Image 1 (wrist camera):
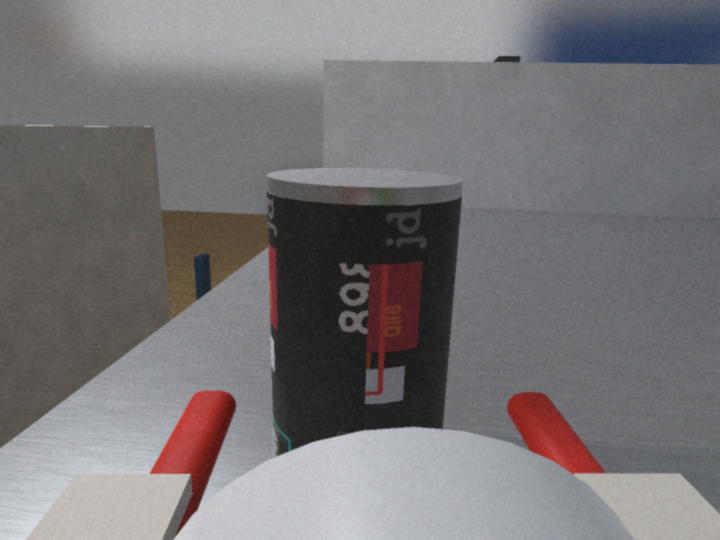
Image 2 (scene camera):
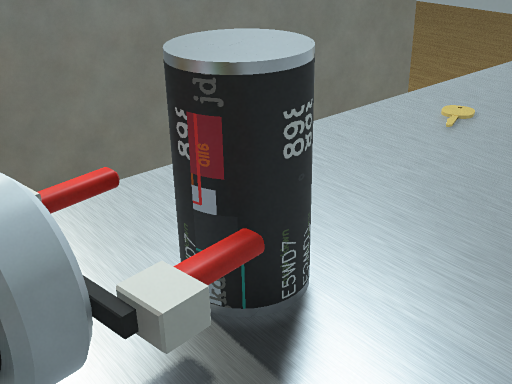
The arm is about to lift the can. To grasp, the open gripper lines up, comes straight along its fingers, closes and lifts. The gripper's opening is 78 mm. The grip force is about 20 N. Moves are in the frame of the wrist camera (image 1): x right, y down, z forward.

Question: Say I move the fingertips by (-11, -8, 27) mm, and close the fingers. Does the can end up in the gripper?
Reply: No

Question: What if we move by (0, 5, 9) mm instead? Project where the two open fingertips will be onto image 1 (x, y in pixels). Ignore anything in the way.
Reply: (244, 409) and (496, 410)

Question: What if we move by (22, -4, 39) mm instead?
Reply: (323, 362) and (532, 364)

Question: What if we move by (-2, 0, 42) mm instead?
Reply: (258, 371) and (465, 373)
